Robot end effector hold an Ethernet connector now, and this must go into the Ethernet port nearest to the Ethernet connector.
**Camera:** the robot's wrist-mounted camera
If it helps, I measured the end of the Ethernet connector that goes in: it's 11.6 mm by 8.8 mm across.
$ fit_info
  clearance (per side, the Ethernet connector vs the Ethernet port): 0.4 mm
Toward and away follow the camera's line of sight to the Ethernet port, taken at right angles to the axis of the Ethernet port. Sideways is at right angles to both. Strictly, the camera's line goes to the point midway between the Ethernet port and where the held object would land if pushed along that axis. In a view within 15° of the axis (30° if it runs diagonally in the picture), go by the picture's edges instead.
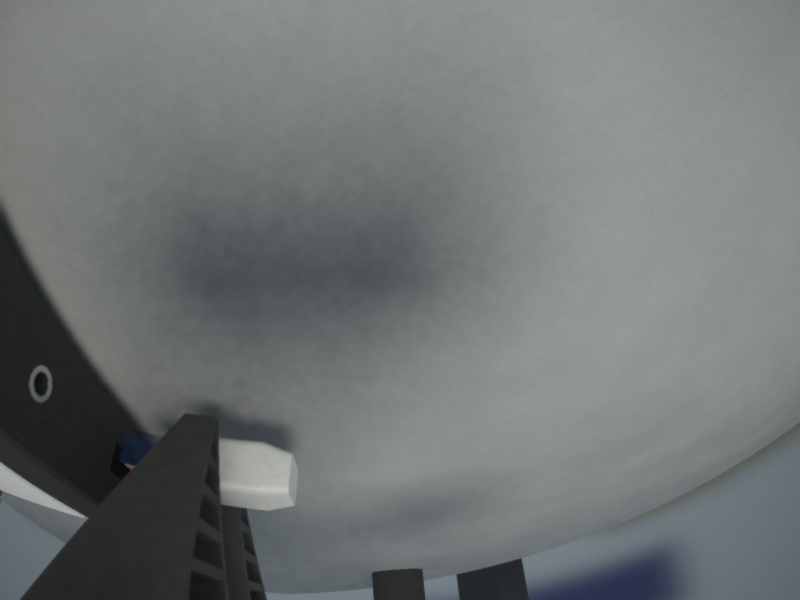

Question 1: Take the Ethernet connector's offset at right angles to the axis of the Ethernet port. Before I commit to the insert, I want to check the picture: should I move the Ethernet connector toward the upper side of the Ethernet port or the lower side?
Move it toward the lower side in the picture.

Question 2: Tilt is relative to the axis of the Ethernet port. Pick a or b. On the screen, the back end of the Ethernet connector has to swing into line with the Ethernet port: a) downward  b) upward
b

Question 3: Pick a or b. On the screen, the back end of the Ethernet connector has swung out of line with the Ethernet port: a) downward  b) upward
a

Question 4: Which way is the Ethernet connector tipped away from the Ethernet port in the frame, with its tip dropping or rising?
rising

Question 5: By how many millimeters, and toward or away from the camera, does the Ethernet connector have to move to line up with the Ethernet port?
6.8 mm away from the camera.

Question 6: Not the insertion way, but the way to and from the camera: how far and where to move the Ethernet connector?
6.8 mm farther from the camera

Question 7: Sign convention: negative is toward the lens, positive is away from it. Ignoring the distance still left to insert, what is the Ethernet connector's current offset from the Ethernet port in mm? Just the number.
-6.8
